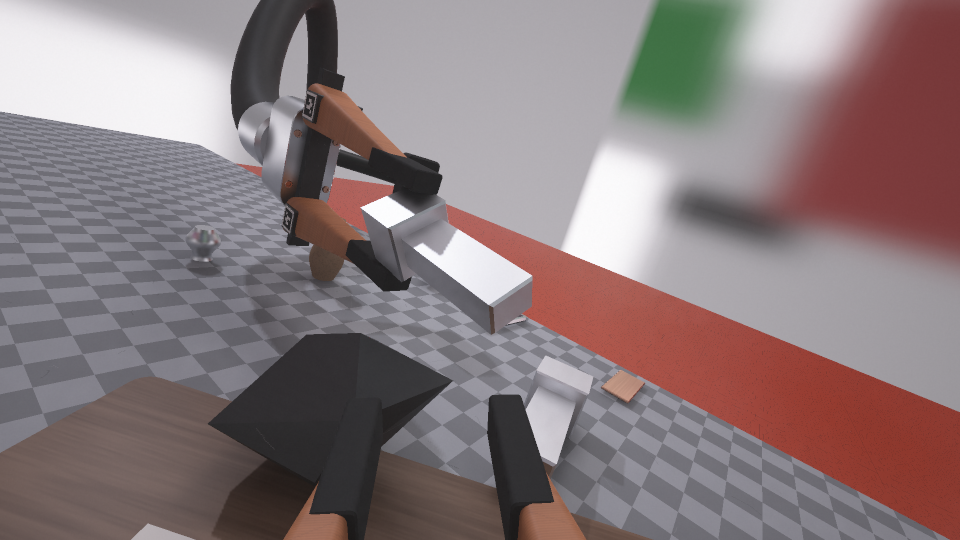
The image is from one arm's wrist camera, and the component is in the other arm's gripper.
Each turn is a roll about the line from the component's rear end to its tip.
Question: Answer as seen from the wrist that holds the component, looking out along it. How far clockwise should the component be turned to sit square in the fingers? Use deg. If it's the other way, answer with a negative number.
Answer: -31

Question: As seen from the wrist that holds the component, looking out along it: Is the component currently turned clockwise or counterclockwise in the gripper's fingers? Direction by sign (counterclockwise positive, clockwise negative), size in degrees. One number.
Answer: -31

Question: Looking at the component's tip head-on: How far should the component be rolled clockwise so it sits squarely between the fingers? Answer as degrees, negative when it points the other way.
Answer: 31

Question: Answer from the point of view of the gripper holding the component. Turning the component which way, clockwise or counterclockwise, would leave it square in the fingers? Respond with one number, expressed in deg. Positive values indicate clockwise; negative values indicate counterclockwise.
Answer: -31
